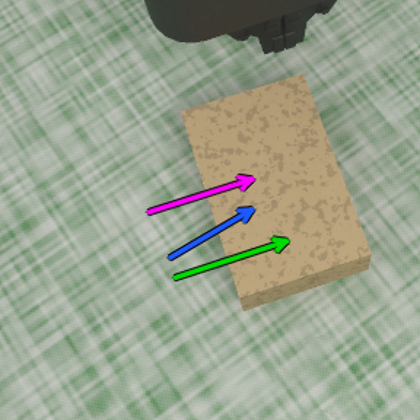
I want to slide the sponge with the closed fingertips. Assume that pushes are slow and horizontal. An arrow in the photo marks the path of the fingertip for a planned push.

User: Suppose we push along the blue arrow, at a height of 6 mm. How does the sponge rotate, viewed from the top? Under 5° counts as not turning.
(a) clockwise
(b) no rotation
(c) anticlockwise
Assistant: b
